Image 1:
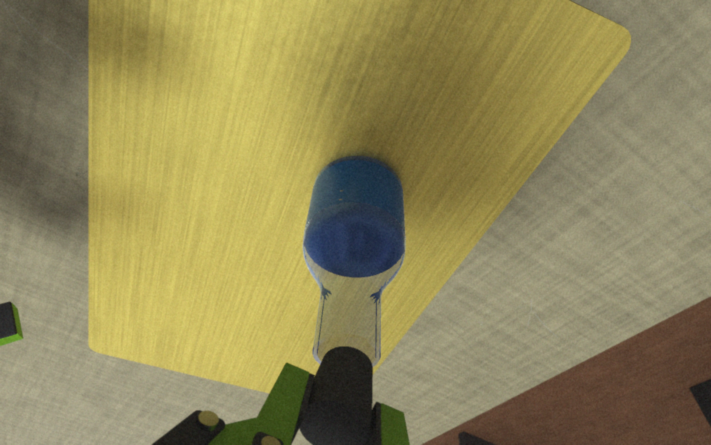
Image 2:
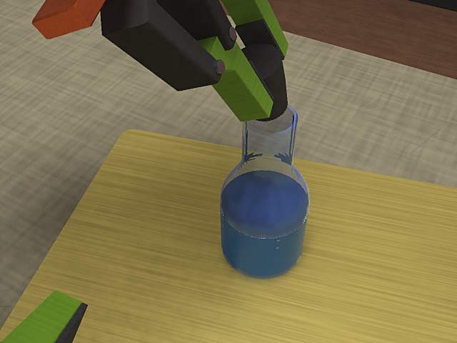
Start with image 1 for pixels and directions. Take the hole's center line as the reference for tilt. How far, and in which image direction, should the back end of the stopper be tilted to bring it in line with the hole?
6° to the right
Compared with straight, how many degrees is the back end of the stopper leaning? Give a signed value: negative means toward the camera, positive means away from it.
-15°
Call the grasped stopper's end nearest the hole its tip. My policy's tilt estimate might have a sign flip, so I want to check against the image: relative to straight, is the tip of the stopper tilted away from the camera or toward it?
The tip is tilted away from the camera.
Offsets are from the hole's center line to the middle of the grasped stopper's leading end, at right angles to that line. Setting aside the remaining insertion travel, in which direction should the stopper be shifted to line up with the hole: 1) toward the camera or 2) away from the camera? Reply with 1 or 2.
2
